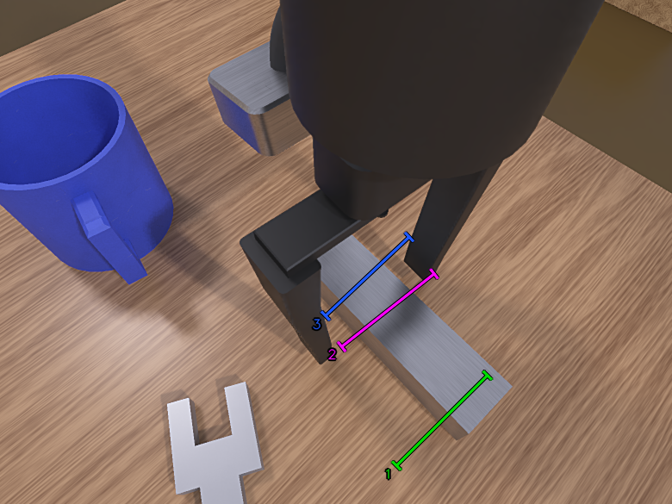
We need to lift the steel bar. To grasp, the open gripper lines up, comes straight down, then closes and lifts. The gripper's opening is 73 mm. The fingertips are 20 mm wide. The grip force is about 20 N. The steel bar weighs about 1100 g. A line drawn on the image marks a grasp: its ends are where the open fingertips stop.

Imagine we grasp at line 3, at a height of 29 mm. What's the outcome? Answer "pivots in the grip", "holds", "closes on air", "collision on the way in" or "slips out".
closes on air
